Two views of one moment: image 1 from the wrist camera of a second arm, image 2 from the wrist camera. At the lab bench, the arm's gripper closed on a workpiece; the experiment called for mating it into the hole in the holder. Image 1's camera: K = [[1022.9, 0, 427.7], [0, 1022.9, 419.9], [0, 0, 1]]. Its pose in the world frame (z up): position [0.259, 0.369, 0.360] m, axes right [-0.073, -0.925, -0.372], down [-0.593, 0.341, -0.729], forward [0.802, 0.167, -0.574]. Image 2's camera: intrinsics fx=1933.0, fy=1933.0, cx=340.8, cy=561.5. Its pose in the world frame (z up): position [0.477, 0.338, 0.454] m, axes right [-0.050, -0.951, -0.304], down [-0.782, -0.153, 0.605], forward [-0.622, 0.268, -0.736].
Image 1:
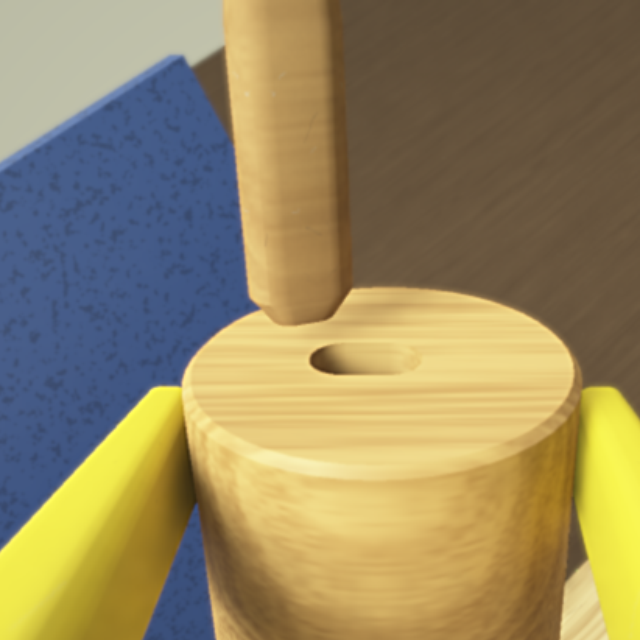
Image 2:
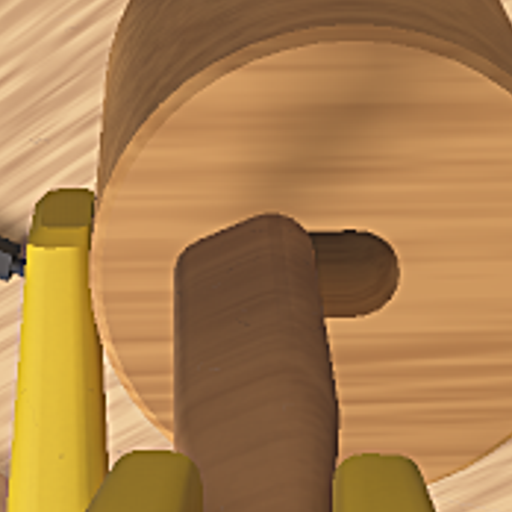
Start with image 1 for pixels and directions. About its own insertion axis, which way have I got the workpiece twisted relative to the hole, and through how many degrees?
Counterclockwise, through 24 degrees.

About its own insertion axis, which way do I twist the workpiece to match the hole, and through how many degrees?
Clockwise, through 24 degrees.

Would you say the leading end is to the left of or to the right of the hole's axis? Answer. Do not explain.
left

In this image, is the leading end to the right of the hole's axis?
no

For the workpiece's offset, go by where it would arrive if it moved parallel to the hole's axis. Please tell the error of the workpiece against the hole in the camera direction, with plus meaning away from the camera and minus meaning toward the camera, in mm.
+5.5 mm

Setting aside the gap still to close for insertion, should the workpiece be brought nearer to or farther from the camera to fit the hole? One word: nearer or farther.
nearer
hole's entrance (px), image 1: (365, 358)
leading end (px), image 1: (303, 316)
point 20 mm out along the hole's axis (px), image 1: (360, 216)
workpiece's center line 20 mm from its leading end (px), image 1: (293, 173)
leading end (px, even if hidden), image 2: (242, 249)
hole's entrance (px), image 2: (325, 274)
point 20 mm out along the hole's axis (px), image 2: (340, 360)
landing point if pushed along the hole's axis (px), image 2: (241, 233)
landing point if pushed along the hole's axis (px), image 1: (305, 343)

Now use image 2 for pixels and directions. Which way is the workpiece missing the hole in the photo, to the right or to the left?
It's missing it to the left.
